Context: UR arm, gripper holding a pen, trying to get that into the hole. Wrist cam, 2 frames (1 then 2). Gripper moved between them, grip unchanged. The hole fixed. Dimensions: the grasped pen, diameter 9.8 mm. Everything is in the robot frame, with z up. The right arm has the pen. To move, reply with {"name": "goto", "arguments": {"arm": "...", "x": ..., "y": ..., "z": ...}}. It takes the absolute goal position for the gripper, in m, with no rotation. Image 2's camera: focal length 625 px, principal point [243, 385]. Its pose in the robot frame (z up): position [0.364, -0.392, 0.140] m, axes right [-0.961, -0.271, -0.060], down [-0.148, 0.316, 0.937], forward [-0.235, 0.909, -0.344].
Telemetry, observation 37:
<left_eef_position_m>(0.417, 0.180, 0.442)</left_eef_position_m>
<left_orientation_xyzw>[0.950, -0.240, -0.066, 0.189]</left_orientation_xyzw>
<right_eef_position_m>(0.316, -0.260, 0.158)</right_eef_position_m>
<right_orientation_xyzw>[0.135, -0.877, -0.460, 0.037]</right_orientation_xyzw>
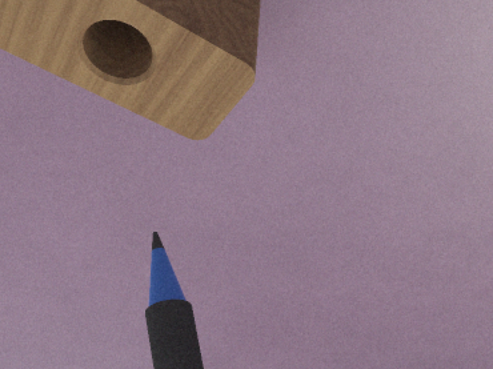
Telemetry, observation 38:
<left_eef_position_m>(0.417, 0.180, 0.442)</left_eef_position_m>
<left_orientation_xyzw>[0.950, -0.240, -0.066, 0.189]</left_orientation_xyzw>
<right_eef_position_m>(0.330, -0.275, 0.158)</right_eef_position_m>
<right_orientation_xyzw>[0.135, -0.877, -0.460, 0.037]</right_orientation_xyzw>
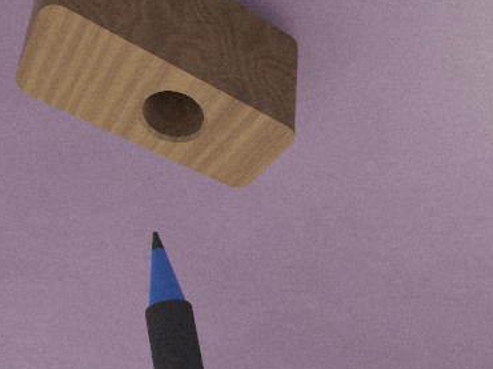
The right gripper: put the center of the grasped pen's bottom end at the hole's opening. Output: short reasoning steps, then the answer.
Now at (0.330, -0.275, 0.158)
Move by (-0.001, 0.004, -0.035)
x: 0.330 - 0.001 = 0.329
y: -0.275 + 0.004 = -0.271
z: 0.158 - 0.035 = 0.123
Final answer: {"name": "goto", "arguments": {"arm": "right", "x": 0.329, "y": -0.271, "z": 0.123}}
